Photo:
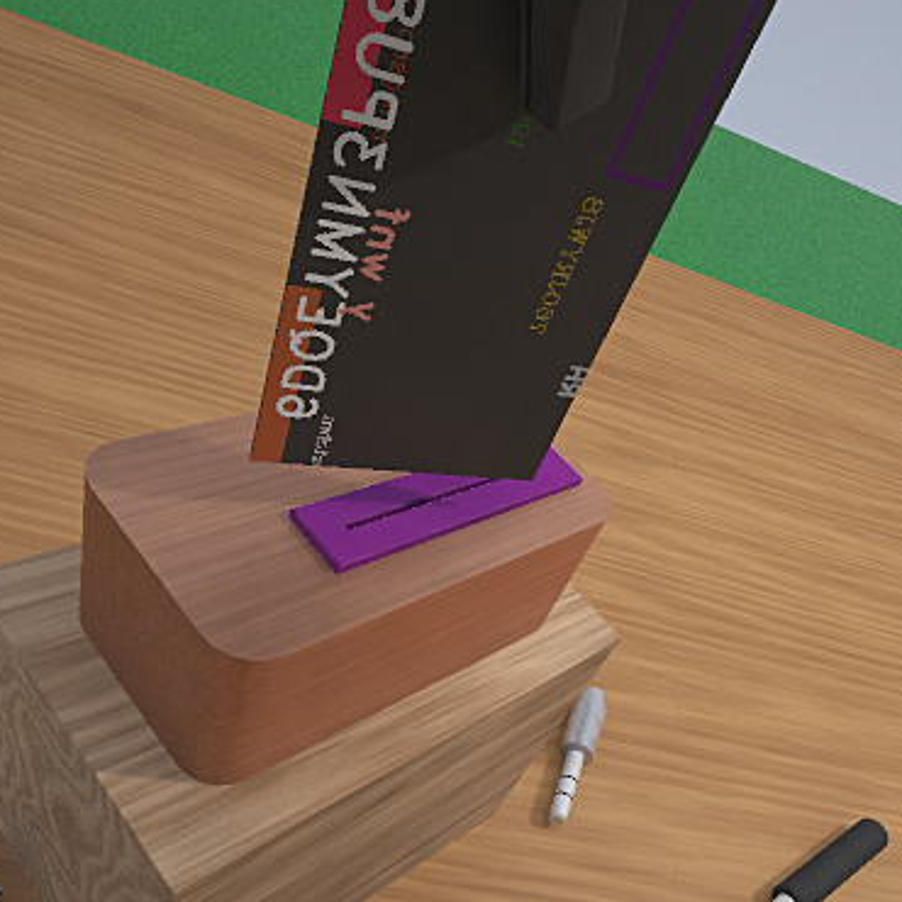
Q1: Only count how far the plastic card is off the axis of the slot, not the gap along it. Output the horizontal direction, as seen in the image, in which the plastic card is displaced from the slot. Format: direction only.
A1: left
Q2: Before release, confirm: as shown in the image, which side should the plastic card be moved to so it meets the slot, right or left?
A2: Right
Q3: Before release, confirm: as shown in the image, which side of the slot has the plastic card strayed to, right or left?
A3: Left
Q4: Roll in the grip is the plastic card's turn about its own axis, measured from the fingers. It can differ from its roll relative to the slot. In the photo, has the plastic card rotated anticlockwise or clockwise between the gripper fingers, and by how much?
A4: It has rotated 24° clockwise between the fingers.
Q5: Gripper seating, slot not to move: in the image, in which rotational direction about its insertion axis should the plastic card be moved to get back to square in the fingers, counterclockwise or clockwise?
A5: Counterclockwise
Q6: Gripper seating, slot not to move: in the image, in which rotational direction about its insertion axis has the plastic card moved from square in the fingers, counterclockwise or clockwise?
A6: Clockwise
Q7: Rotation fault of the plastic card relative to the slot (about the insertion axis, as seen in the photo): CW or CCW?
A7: CW
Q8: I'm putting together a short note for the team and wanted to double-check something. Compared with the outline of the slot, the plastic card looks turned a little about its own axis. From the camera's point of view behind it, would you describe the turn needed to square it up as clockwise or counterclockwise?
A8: Counterclockwise
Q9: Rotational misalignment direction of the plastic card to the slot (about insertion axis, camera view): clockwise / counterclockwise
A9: clockwise
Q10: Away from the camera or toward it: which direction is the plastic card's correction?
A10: Away from the camera.
